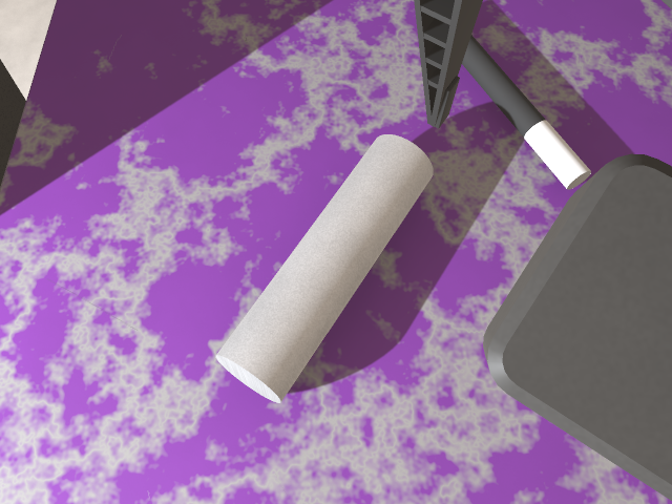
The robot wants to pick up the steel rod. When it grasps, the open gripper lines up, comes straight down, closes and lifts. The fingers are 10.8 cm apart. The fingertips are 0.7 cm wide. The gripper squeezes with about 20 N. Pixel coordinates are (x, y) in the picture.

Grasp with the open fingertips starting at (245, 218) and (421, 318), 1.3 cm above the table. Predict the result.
It's held firmly, and lifts cleanly.
